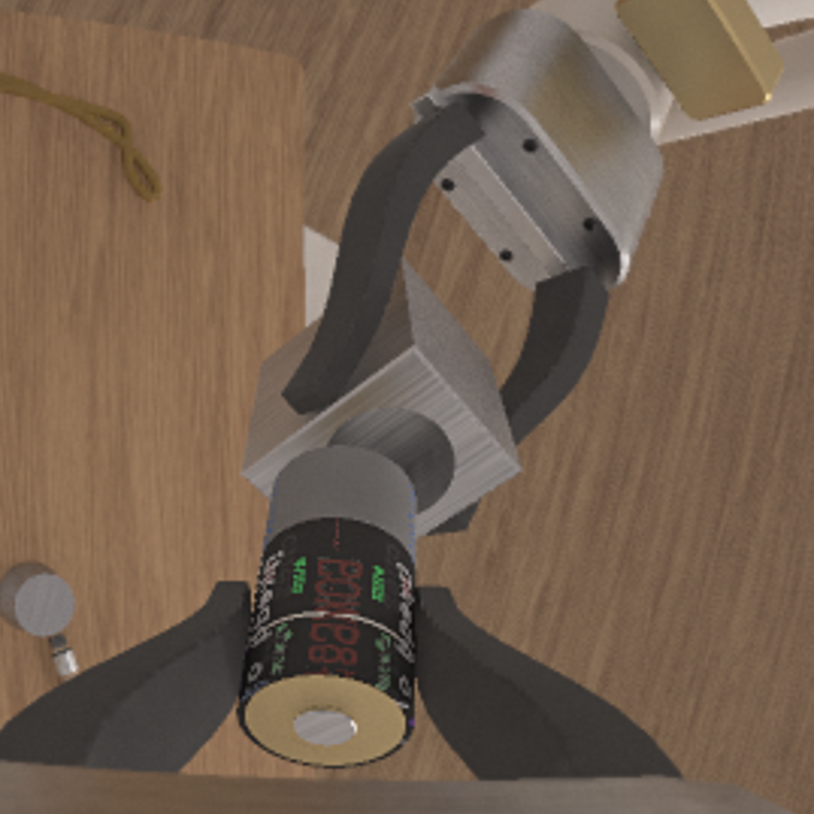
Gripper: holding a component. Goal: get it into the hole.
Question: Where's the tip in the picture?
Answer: (343, 500)
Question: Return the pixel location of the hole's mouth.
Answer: (389, 466)
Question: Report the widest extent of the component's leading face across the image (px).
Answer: 143 px
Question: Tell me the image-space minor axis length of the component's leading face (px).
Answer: 106 px
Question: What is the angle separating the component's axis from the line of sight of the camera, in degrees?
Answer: 42.4°
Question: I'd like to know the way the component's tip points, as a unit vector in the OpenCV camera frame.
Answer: [0.05, -0.70, 0.71]
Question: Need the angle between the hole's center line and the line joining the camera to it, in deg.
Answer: 31.8°
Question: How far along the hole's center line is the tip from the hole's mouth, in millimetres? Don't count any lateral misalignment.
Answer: 25 mm
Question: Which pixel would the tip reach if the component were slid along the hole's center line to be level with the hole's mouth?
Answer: (344, 445)
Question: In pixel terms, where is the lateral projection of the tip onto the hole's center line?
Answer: (392, 521)
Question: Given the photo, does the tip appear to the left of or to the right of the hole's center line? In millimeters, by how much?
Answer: left, 11 mm
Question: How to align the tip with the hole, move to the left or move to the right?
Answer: right
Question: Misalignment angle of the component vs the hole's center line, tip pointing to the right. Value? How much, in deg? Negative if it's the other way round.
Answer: 3.2
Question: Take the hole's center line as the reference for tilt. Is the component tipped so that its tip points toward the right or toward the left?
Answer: Its tip points toward the right.
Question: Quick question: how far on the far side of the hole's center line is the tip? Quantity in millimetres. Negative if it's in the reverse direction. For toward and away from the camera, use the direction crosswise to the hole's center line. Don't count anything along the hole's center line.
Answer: -6
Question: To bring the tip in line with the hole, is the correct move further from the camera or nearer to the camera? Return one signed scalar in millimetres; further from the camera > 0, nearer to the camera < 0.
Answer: 6
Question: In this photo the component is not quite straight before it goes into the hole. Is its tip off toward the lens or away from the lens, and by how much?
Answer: Toward the lens, 8.4°
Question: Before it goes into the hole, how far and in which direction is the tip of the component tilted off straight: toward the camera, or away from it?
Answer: 8.4° toward the camera
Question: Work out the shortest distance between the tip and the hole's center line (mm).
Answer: 13 mm
